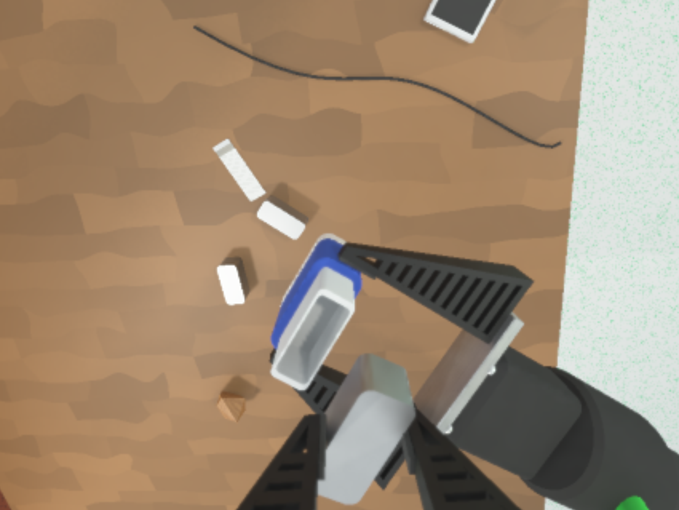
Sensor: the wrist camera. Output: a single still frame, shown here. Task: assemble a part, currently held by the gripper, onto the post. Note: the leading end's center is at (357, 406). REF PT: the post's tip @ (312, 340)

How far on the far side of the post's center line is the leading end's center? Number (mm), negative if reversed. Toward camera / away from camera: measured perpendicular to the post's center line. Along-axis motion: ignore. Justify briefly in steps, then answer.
Leading end at (357, 406), post at (312, 340)
Gap along the axis ≈ 11.3 mm
Pushed straight on, it lands at (356, 383)
Its miss has a component of 43.0 px further from the camera
Scale that way ≈ 2.52 px/mm
Offset = 43.0 / 2.52 = 17.1 mm
So: +17.1

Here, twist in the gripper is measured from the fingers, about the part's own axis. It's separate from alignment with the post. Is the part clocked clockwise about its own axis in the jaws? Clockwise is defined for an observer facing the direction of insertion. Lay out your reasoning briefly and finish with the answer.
Across its leading end, its midline runs from (334, 396) to (381, 415)
Square in the fingers, that would run from (331, 406) to (384, 405)
So it's rolled about 27° clockwise
So: Yes

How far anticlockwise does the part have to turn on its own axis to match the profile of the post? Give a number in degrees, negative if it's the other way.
-4

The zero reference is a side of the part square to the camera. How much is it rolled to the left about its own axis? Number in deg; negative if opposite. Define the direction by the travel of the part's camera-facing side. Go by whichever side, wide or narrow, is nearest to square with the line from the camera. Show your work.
Across its leading end, its midline runs from (334, 396) to (381, 415)
Square to the camera, that would run from (331, 407) to (384, 404)
So it's rolled about 29° to the right
So: -29

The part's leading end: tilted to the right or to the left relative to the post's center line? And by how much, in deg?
Right, 1°

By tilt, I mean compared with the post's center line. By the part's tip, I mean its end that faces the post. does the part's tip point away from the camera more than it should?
no

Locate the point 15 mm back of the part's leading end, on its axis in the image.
(359, 449)

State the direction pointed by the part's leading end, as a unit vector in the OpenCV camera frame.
[-0.03, -0.23, 0.97]

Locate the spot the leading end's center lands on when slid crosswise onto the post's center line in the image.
(310, 360)
